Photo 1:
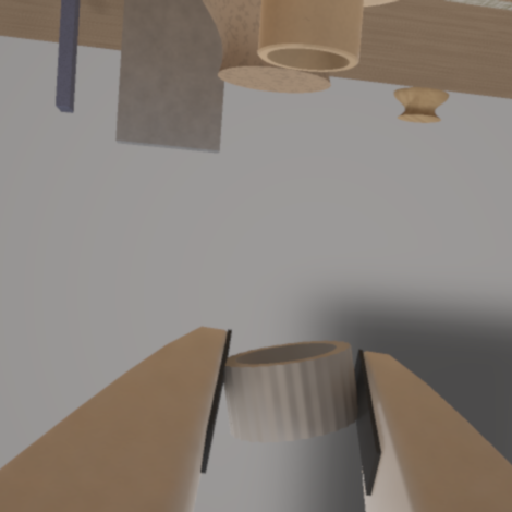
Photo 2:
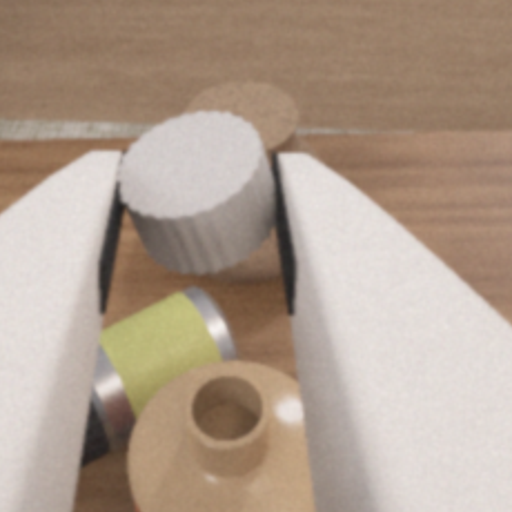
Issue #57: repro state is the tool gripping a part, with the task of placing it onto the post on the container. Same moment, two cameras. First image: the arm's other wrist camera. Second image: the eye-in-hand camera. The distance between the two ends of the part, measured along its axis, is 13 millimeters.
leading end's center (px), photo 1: (286, 353)
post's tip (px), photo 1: (308, 59)
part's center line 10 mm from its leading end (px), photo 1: (292, 405)
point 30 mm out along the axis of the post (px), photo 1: (295, 229)
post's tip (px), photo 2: (227, 407)
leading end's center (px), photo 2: (210, 217)
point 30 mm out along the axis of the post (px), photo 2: (219, 317)
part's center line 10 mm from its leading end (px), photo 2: (193, 175)
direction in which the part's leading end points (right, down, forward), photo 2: [0.25, 0.76, 0.60]
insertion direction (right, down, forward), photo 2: [0.05, 0.78, 0.63]
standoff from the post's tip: 53 mm
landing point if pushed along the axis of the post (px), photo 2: (226, 392)
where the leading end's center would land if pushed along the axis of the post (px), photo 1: (308, 64)
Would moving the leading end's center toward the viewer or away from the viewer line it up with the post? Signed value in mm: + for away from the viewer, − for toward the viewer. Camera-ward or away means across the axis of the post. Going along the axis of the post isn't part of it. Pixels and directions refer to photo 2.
-3
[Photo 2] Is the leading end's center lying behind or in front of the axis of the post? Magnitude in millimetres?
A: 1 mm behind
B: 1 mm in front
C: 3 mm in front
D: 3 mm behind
D
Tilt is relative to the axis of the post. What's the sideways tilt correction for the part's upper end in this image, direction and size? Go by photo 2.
Right, 12°
